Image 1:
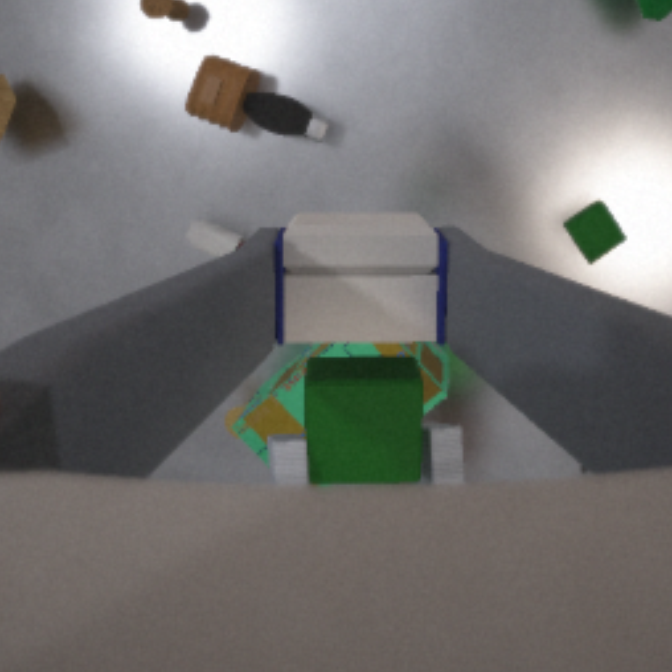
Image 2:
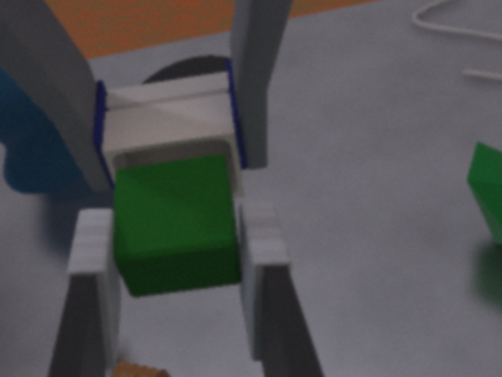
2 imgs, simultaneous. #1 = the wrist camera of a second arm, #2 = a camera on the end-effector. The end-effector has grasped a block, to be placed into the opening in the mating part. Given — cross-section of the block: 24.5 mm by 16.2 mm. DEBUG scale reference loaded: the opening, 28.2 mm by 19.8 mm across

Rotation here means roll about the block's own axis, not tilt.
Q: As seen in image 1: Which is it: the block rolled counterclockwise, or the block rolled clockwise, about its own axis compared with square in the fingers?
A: Clockwise

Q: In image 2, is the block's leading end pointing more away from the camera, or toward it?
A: Away
